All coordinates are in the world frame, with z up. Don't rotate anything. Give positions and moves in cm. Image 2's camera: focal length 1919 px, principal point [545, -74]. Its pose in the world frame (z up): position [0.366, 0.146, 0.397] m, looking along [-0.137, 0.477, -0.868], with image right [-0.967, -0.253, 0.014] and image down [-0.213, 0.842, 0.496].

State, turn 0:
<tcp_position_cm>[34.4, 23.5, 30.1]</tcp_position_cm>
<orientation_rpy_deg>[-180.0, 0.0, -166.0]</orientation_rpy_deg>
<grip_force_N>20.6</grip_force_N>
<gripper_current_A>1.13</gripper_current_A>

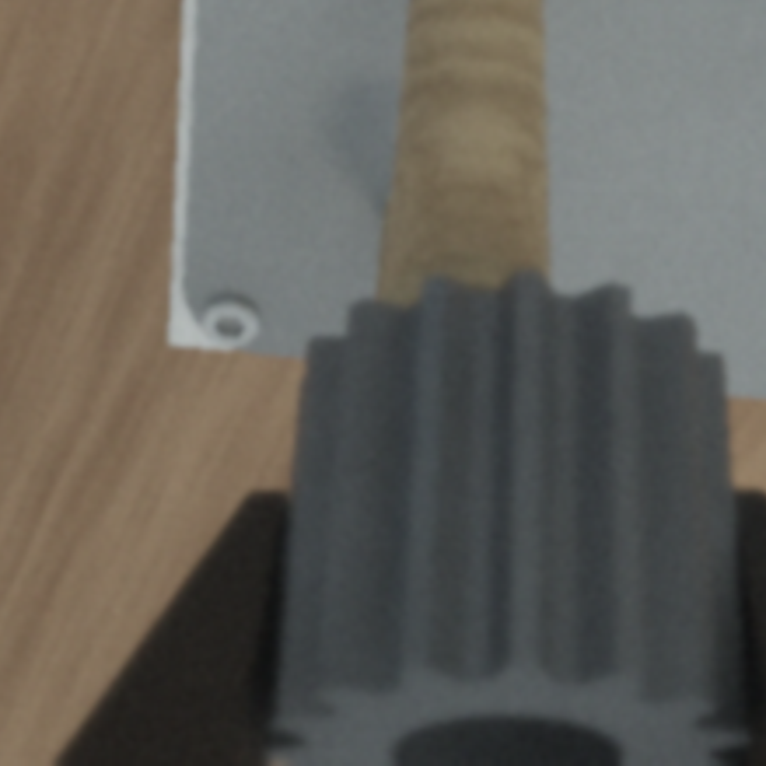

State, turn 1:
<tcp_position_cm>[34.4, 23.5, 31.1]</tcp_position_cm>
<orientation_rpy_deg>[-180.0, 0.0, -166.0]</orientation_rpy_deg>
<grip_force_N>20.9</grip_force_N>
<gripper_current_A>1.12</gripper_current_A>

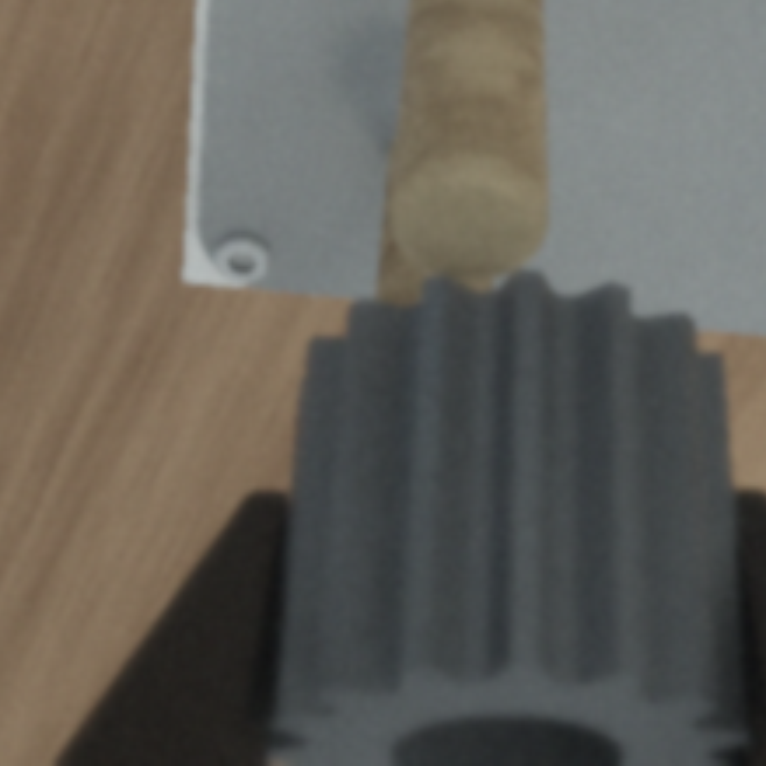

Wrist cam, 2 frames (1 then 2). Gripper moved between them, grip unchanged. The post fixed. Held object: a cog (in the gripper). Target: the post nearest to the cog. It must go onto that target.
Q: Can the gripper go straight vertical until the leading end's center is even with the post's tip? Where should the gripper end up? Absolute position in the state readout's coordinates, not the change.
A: [34.4, 23.5, 29.6]

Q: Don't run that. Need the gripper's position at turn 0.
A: [34.4, 23.5, 30.1]

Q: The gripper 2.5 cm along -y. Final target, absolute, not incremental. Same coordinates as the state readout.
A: [34.4, 21.0, 31.1]

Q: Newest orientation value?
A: [-180.0, 0.0, -166.0]
